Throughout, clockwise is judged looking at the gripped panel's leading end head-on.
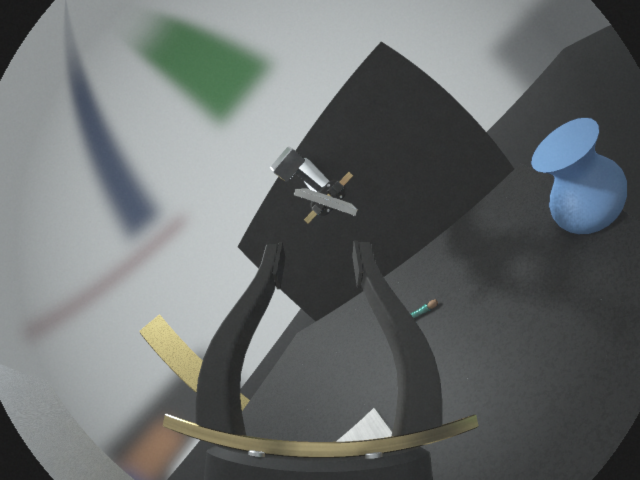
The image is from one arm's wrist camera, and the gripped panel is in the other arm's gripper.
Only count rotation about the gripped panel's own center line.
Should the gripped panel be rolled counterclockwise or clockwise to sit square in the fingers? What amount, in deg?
24.1 deg clockwise
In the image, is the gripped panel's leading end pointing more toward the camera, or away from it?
toward
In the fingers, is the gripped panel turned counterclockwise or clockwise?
counterclockwise
